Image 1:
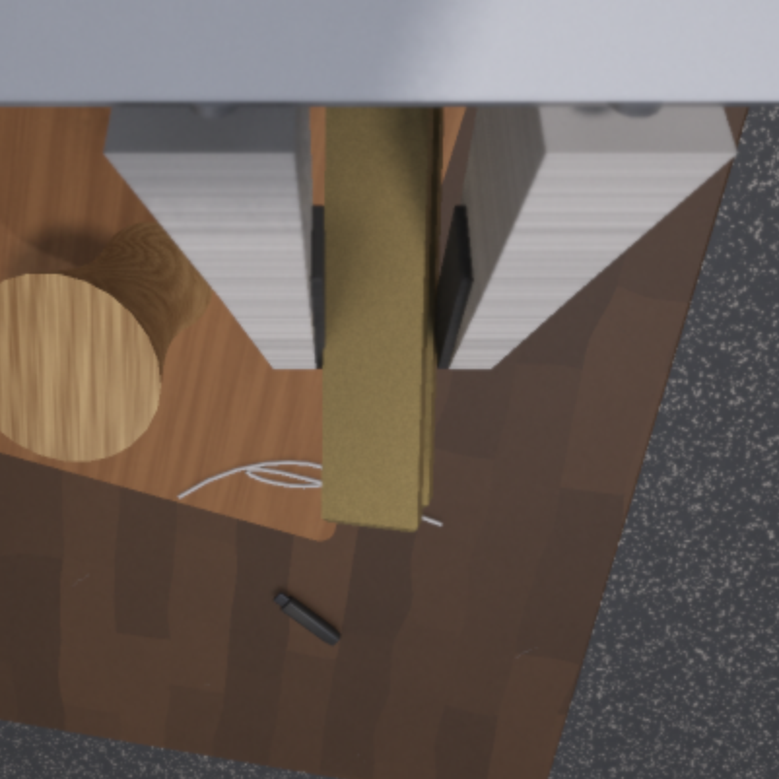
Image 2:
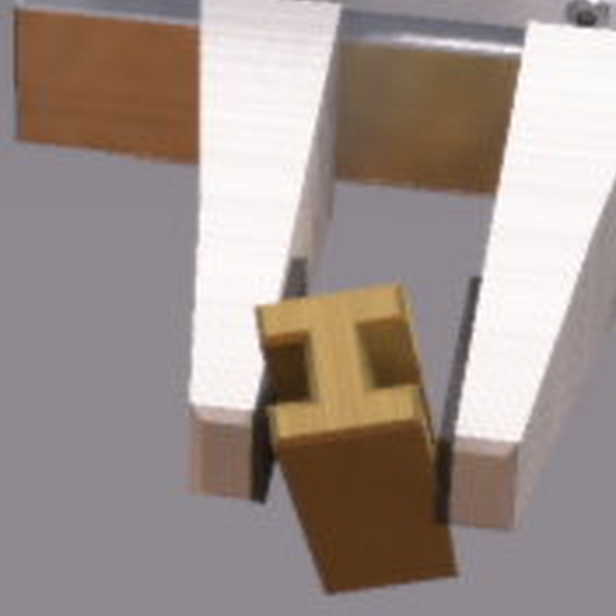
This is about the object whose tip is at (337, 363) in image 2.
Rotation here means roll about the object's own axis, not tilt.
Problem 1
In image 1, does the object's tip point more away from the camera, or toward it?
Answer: Away
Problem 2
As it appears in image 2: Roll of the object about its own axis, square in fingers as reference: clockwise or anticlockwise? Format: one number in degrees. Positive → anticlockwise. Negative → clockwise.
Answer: +16
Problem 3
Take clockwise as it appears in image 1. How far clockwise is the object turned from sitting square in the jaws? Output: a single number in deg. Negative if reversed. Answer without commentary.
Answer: +16
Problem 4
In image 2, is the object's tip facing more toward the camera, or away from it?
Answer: Toward
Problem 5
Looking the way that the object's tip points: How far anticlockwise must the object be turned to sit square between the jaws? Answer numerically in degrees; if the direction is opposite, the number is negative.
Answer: +16
